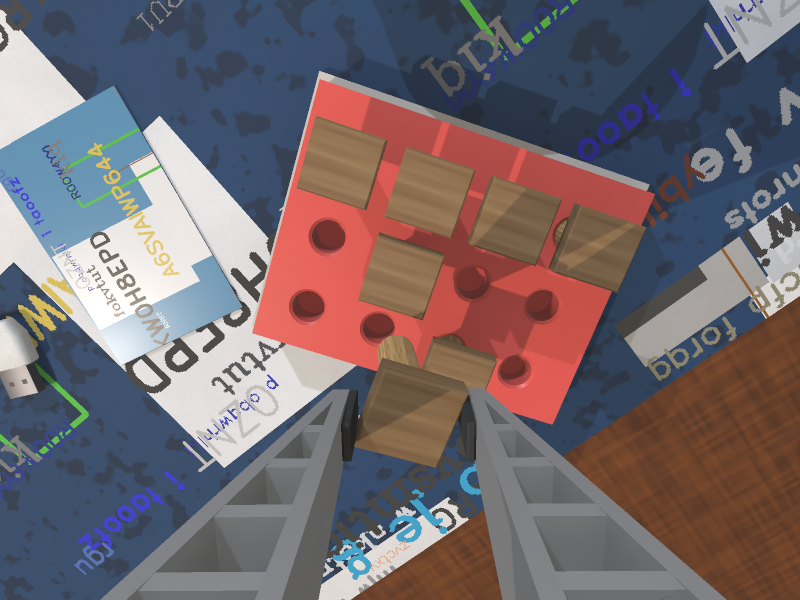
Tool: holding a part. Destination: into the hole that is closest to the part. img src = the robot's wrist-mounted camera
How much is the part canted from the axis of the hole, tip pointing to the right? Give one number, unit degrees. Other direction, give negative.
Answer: -6
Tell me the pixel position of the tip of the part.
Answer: (395, 352)
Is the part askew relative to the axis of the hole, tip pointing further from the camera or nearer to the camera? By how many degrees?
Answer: nearer, 2°
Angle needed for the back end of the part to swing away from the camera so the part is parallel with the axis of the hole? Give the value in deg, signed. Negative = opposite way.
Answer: -2
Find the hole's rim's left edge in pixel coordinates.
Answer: (362, 327)
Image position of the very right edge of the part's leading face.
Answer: (413, 353)
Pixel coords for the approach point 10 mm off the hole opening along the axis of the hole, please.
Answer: (377, 339)
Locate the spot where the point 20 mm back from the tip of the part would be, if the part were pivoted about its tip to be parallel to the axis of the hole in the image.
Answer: (394, 381)
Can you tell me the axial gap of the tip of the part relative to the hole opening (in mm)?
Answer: 32.4 mm
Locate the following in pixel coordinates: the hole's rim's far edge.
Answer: (377, 344)
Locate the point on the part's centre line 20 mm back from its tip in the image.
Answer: (403, 384)
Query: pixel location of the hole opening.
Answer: (378, 329)
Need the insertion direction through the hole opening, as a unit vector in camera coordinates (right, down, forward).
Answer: [0.01, -0.27, 0.96]
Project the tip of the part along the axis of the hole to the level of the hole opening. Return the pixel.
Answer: (397, 318)
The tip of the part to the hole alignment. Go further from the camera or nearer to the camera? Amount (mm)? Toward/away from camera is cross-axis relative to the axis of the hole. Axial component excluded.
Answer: further, 4.7 mm
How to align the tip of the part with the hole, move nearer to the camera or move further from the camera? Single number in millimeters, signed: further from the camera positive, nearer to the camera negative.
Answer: +4.7
